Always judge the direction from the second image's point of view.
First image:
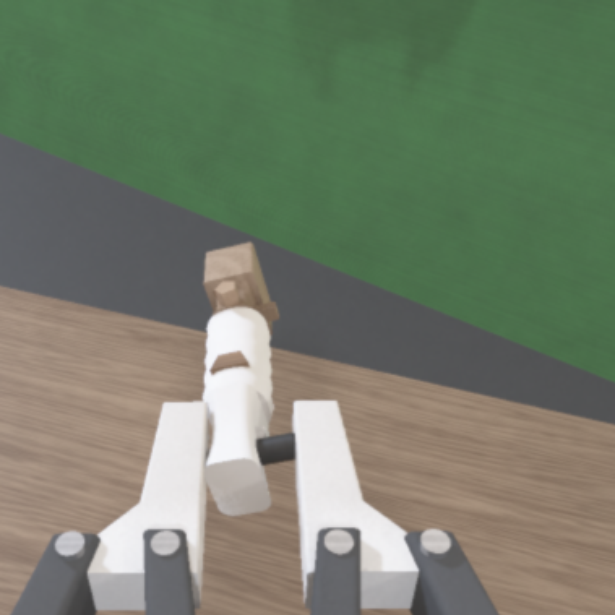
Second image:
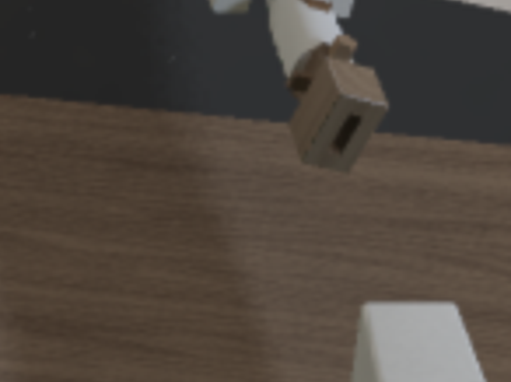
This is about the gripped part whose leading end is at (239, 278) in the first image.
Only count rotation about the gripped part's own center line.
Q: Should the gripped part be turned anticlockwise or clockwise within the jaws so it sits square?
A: anticlockwise
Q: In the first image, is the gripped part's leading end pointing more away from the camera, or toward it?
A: away
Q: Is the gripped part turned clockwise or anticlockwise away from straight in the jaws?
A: clockwise
